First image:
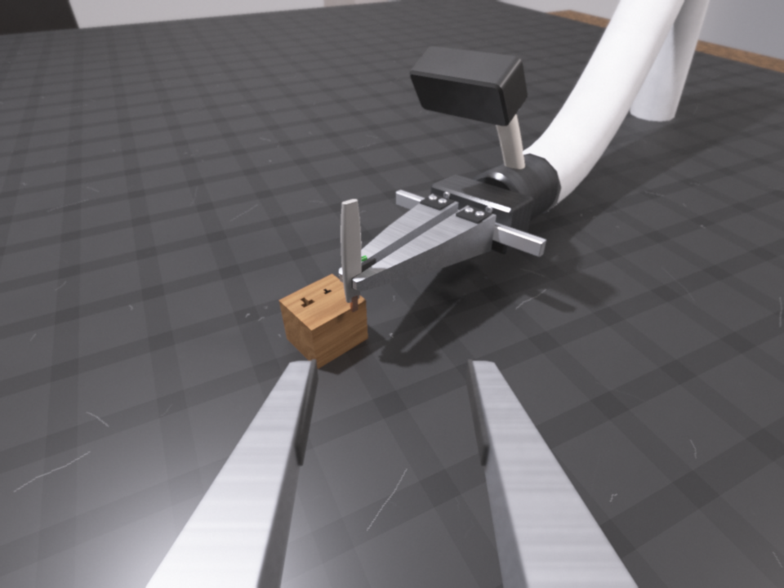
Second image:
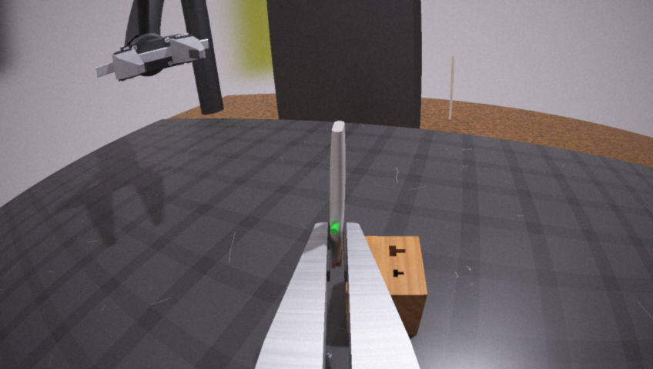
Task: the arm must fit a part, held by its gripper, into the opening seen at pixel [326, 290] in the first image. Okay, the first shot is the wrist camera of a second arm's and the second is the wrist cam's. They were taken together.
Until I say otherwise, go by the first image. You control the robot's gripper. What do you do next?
Tilt the part's top 2.2° to the left and 6.6° nearer to the camera, pivoting on its tip. Move the part 14 mm to the left and 23 mm further from the camera. Then push it straight in.
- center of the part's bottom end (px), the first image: [353, 309]
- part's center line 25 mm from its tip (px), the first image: [351, 271]
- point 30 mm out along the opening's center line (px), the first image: [321, 249]
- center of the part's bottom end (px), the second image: [336, 265]
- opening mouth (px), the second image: [398, 273]
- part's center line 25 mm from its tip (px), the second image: [337, 223]
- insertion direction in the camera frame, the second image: [0.06, 0.88, 0.47]
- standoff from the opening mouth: 3 mm
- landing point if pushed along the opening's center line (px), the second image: [337, 270]
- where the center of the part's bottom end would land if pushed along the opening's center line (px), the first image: [353, 314]

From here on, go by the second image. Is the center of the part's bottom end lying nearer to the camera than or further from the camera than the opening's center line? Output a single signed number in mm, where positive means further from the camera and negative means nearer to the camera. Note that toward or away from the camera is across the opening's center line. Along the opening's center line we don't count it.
1

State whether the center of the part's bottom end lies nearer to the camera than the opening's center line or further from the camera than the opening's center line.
further
